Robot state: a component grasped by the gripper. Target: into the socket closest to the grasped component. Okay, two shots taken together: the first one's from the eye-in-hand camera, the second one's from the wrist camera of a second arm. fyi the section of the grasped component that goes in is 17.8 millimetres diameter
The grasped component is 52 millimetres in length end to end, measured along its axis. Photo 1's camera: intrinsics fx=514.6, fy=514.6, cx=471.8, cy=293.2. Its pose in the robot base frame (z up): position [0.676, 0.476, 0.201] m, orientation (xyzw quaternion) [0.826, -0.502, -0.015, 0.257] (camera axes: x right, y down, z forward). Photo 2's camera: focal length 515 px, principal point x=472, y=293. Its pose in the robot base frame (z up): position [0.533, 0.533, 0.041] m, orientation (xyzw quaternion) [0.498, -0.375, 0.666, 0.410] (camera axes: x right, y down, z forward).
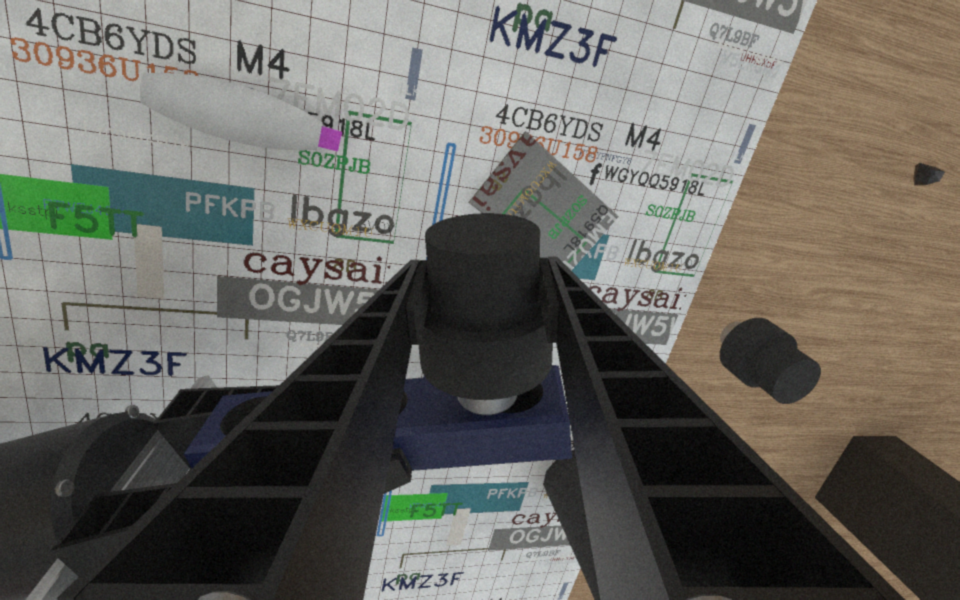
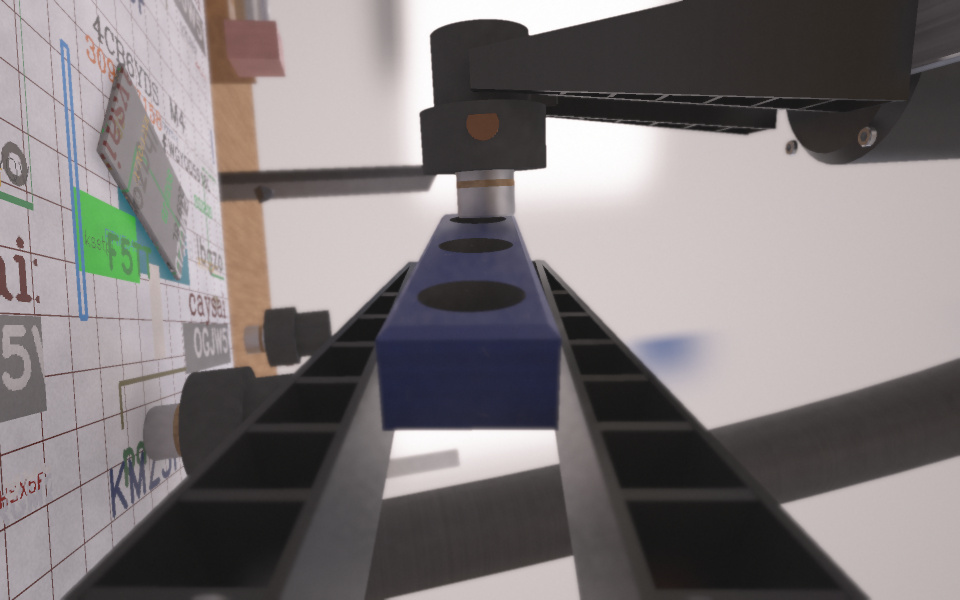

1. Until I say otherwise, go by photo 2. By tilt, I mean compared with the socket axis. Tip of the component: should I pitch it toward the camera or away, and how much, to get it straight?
Away, 6°
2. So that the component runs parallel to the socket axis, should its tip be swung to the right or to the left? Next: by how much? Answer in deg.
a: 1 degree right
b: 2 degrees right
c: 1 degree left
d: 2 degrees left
d
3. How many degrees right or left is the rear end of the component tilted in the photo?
2° left.
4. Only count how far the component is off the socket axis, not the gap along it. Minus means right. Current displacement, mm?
-2.8 mm
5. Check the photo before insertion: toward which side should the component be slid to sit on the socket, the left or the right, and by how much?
The left, 2.8 mm
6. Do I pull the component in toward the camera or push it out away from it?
Push it out away from the camera, 7.7 mm.
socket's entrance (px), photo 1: x=513, y=392
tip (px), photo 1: x=487, y=395
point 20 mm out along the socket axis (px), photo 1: x=506, y=337
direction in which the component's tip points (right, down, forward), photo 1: [0.04, 0.89, 0.46]
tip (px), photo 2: x=486, y=216
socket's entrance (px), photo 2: x=477, y=219
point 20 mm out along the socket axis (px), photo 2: x=476, y=155
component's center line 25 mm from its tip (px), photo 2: x=483, y=131
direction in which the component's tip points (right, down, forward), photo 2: [0.05, 0.98, 0.19]
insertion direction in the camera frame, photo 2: [0.02, 0.96, 0.29]
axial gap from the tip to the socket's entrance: 2.1 mm
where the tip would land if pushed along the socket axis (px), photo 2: x=486, y=222
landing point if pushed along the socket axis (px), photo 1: x=487, y=400
